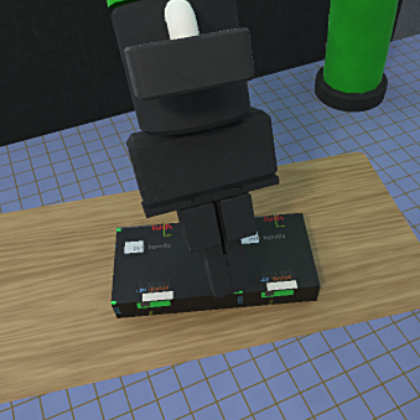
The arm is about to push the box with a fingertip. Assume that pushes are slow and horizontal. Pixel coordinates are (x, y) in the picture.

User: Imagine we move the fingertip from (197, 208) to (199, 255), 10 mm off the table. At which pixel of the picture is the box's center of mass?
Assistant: (214, 263)

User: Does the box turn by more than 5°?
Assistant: Yes
